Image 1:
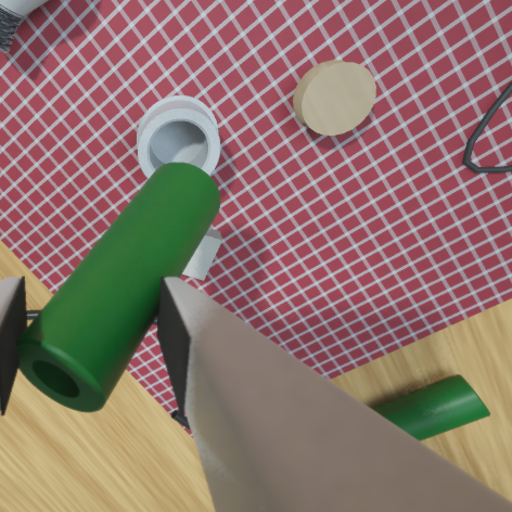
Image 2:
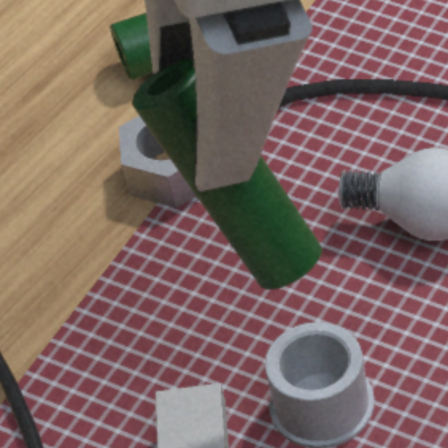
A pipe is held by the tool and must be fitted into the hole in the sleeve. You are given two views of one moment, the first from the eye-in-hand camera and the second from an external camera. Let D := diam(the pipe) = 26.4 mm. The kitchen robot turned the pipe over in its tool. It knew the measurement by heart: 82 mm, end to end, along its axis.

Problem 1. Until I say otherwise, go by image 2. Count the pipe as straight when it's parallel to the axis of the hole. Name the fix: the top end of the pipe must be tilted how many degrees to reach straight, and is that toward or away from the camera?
19.6 degrees toward the camera
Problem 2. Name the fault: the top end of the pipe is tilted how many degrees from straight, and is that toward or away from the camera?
19.6 degrees away from the camera
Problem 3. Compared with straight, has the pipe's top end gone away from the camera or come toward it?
Away
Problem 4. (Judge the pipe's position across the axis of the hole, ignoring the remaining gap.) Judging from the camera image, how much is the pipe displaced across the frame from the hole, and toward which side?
2 mm toward the left
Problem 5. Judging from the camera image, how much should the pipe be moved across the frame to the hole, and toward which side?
2 mm toward the right
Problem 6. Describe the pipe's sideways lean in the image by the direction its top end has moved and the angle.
Left, 20.5°
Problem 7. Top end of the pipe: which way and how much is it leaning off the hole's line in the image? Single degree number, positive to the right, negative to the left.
-20.5°
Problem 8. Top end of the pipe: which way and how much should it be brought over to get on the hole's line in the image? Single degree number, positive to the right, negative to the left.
20.5°
